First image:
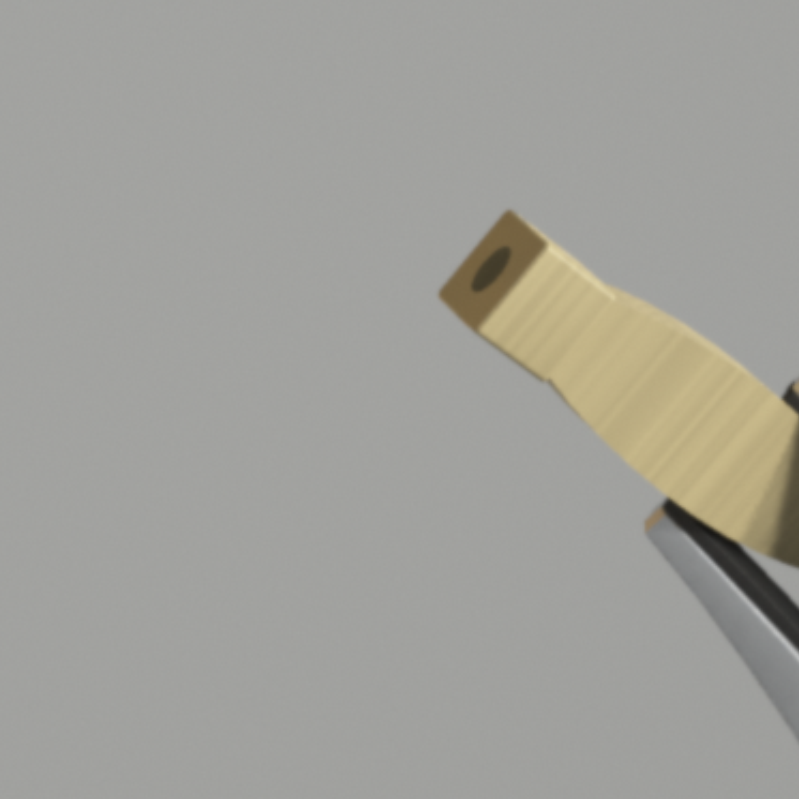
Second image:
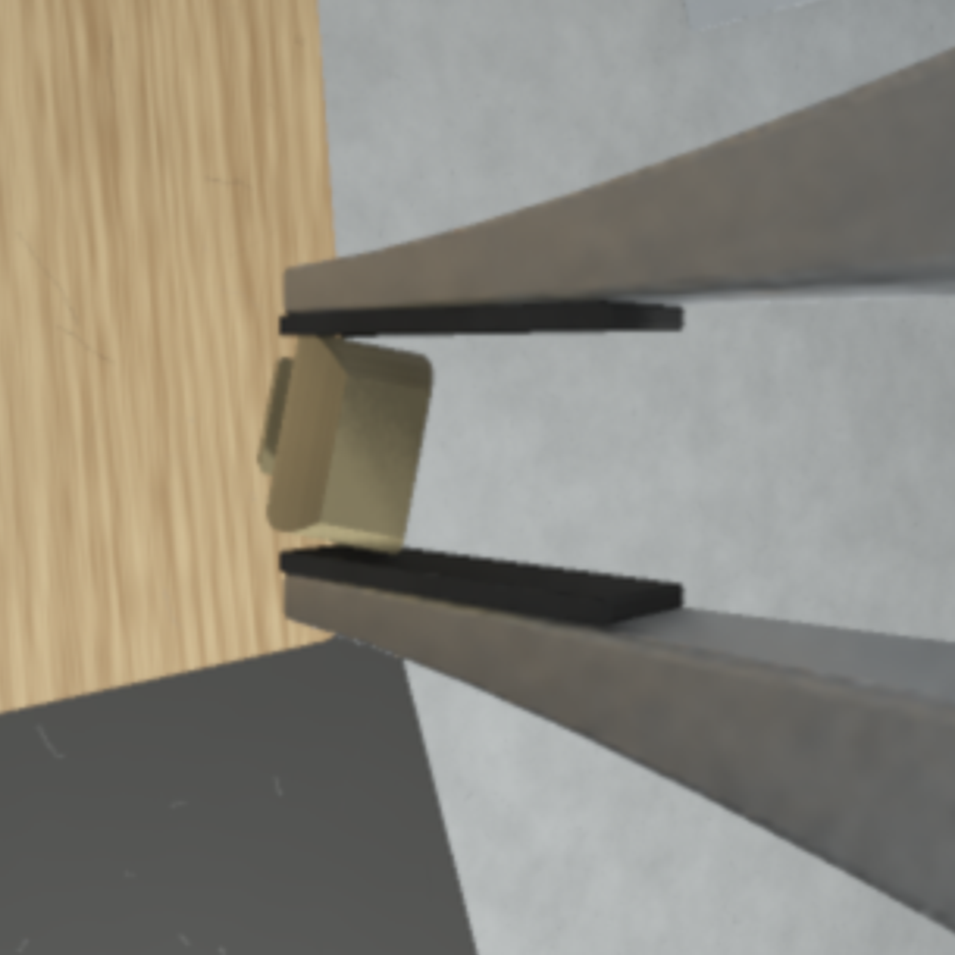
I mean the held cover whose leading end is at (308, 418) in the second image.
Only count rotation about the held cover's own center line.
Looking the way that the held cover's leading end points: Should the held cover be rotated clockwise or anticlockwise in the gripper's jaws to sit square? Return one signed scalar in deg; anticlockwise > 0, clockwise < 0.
11
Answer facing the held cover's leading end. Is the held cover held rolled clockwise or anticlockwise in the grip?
Anticlockwise
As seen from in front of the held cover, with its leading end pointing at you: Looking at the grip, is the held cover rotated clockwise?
No
